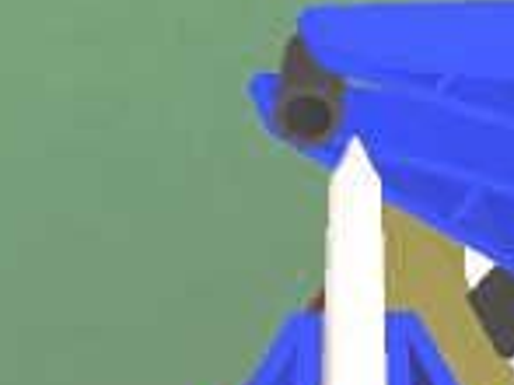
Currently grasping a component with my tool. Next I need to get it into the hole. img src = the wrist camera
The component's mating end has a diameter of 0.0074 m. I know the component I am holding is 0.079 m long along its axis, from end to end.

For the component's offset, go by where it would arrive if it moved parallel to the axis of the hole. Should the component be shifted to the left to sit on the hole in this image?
Yes
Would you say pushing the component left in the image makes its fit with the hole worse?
No
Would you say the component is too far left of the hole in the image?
No
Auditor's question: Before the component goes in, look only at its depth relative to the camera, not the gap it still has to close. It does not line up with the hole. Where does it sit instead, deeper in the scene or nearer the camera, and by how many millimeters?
Deeper in the scene, 2.1 mm
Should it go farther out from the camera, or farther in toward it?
Farther in toward the camera, 2.1 mm.
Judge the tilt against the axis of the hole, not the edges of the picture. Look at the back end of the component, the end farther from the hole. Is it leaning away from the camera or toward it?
Toward it
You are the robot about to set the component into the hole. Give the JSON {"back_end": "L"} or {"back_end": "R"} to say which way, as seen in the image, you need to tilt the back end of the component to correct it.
{"back_end": "L"}
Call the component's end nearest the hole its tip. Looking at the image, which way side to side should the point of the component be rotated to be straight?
Right
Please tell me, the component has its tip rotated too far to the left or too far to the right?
Too far to the left.
